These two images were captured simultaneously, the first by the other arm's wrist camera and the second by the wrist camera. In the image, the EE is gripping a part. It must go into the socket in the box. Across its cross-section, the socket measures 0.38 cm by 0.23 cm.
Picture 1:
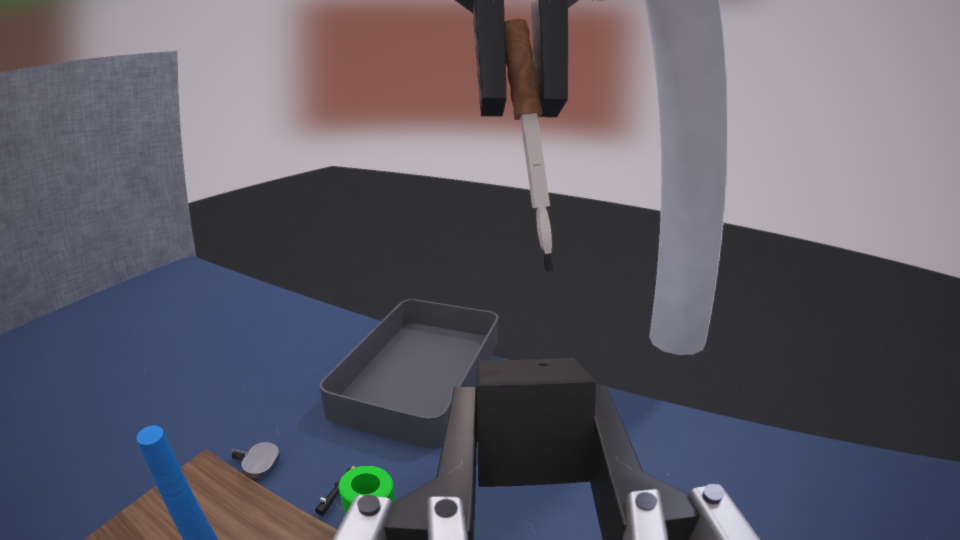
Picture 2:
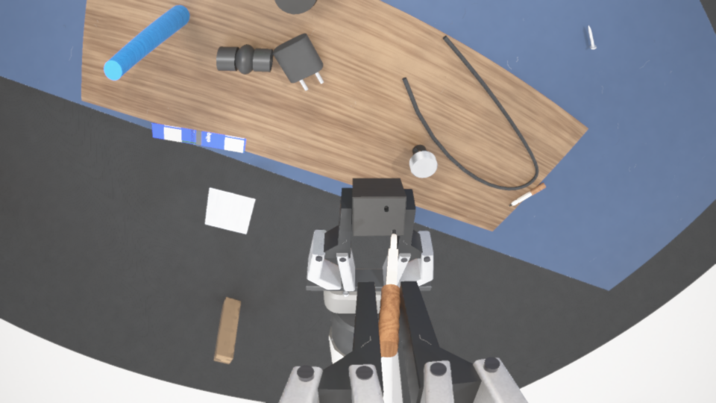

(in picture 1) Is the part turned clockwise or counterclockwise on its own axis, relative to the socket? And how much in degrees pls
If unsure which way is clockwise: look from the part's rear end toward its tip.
Unclear from this view: somewhere between 23° clockwise and 12° counterclockwise. I'd look again from closer, or from another side.
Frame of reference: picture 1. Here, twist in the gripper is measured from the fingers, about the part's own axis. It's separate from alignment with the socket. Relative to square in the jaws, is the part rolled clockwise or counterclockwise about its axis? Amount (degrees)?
Can't tell exactly from this view: somewhere between 21° clockwise and 15° counterclockwise. I'd look again from closer, or from another side.
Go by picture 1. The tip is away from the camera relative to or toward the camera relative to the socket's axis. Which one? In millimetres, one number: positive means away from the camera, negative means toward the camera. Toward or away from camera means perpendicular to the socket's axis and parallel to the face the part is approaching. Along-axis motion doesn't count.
0.6
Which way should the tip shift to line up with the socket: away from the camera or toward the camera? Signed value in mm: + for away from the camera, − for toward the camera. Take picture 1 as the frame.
-0.6
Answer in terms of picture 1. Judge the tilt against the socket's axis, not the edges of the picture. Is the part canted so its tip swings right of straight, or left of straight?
Right
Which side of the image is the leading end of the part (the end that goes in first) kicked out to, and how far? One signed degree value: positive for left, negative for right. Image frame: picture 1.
-7°
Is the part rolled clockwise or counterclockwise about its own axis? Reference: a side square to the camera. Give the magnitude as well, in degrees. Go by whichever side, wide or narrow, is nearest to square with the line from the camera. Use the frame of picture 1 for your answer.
Can't tell exactly from this view: somewhere between 19° clockwise and 16° counterclockwise. I'd look again from closer, or from another side.
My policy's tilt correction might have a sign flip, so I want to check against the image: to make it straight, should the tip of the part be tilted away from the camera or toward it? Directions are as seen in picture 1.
The tip should be tilted toward the camera.
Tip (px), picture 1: (549, 270)
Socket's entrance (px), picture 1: (543, 364)
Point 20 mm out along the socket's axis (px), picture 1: (543, 290)
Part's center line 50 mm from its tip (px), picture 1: (523, 84)
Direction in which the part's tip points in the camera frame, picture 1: [0.14, 0.98, 0.12]
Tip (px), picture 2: (394, 232)
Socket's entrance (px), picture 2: (386, 209)
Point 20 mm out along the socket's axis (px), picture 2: (390, 227)
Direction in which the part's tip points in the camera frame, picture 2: [0.11, -0.49, 0.87]
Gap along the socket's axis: 25.2 mm
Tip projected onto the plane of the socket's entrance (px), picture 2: (389, 208)
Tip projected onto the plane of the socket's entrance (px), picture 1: (548, 363)
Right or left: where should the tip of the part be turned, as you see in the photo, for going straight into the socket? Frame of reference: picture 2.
left
